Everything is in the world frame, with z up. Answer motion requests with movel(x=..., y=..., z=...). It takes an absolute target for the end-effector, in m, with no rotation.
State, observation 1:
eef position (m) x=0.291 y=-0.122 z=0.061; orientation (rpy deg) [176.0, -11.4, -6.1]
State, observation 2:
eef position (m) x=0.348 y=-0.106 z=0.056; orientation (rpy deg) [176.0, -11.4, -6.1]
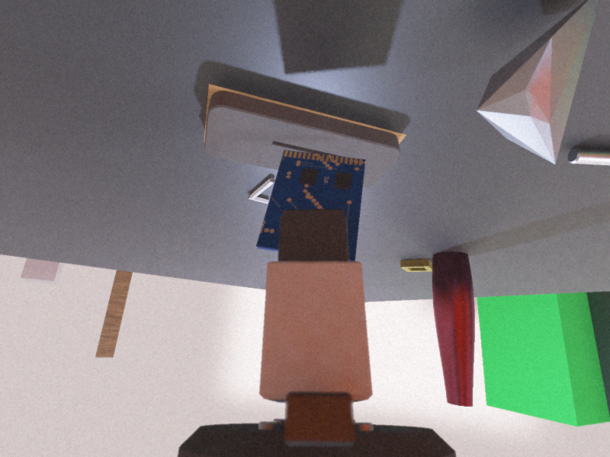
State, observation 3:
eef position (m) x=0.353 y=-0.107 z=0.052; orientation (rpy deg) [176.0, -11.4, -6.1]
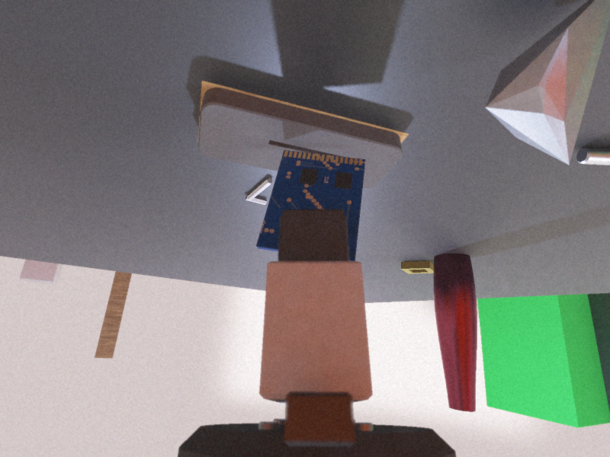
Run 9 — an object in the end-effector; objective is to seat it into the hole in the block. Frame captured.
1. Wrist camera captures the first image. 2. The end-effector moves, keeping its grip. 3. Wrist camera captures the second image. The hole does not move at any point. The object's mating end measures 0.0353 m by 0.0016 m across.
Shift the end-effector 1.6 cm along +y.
movel(x=0.353, y=-0.091, z=0.052)
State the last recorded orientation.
[176.0, -11.4, -6.1]
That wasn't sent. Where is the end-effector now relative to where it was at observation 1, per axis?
x=0.062 y=0.015 z=-0.009
